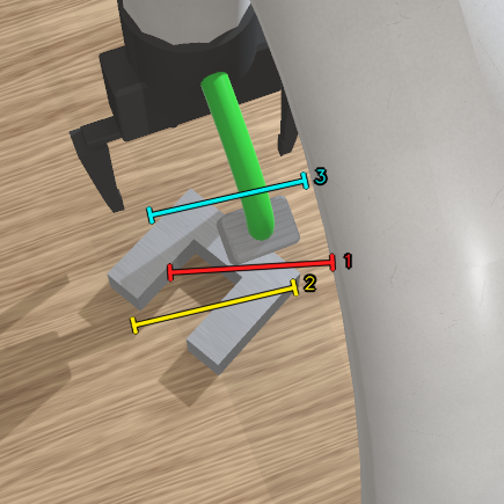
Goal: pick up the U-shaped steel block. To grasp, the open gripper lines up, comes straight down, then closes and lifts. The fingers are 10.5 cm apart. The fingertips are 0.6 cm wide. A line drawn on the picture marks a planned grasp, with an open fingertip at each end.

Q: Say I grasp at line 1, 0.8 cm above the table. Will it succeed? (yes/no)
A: no
